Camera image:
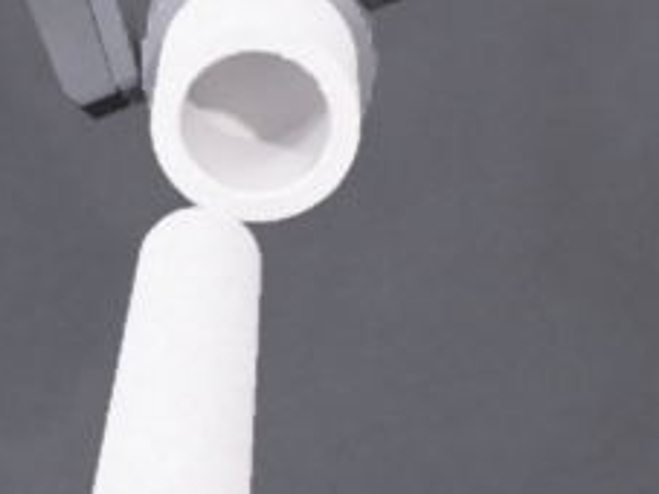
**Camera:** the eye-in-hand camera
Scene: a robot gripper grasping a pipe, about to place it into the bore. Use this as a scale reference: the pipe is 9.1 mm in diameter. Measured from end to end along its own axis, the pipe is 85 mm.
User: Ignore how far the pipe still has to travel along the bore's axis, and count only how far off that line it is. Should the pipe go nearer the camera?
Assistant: Yes

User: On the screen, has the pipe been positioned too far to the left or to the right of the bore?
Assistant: It has been positioned too far to the left.

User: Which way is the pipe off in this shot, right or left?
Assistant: It's off to the left.

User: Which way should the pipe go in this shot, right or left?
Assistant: It should go right.

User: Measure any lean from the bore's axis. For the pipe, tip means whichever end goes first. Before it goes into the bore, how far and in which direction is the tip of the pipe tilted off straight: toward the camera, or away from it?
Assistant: 6° away from the camera

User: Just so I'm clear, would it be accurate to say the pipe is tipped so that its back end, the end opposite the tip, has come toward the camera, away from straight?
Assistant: Yes
